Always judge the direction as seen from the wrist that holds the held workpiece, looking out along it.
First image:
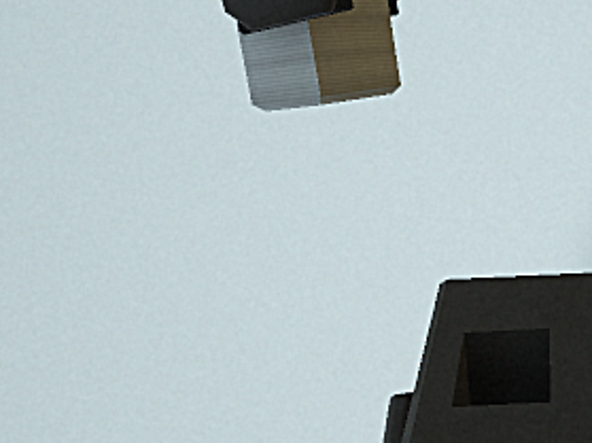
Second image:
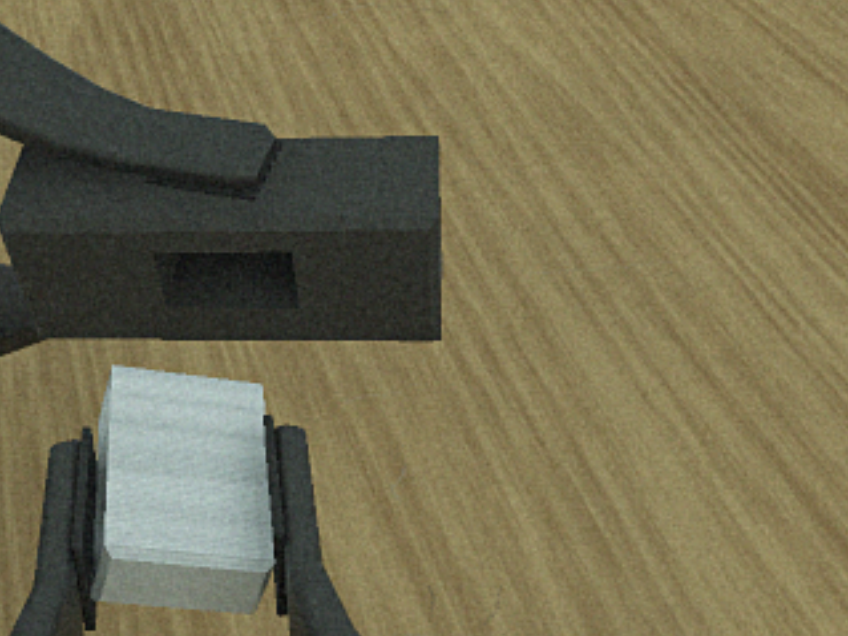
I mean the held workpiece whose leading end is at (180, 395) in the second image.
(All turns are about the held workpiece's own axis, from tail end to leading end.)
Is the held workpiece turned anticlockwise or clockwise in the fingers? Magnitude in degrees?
16° clockwise
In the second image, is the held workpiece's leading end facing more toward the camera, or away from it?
Away
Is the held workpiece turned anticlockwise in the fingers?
No
